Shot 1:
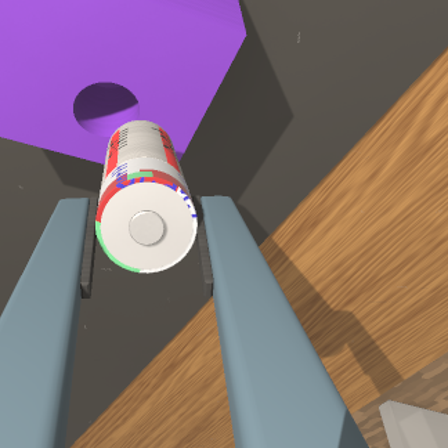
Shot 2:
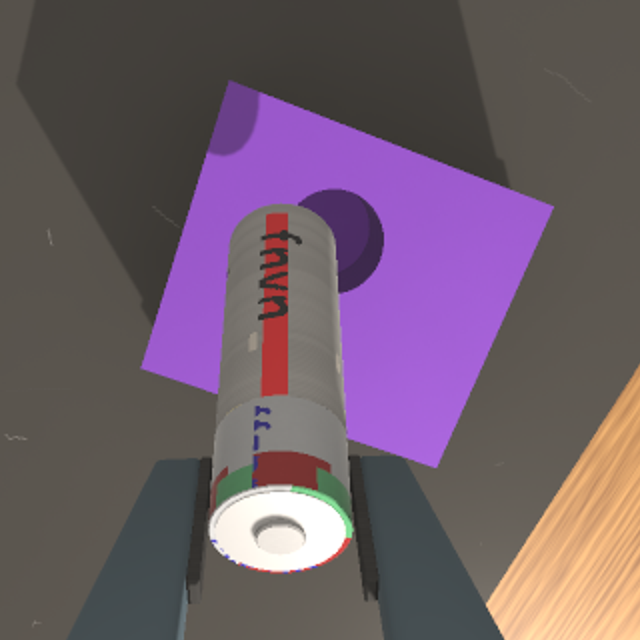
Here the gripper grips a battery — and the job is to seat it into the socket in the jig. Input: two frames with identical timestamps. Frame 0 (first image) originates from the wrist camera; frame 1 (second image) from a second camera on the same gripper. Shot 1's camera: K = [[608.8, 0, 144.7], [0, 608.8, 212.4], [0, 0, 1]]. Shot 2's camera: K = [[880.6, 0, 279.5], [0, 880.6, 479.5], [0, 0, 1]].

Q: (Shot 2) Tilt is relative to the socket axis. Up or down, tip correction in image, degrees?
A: Down 28°
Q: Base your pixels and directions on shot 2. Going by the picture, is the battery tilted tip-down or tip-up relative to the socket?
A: tip-up
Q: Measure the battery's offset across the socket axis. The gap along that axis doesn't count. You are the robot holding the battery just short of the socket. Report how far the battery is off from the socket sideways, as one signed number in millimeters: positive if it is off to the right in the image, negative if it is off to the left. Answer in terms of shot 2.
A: -11.4 mm
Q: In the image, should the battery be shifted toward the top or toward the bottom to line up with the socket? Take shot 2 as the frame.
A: Toward the bottom
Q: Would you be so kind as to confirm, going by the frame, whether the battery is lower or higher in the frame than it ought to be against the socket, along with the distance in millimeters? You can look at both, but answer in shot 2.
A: Higher, 1.0 mm
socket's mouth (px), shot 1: (106, 110)
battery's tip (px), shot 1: (140, 153)
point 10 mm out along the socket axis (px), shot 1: (105, 128)
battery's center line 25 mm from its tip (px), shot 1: (142, 172)
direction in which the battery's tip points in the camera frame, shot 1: [-0.03, -0.31, 0.95]
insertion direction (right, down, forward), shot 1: [-0.01, -0.72, 0.70]
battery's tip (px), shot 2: (282, 249)
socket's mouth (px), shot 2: (332, 242)
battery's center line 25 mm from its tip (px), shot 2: (281, 332)
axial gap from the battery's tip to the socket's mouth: 21.0 mm
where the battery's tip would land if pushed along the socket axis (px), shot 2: (280, 237)
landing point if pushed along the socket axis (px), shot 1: (140, 112)
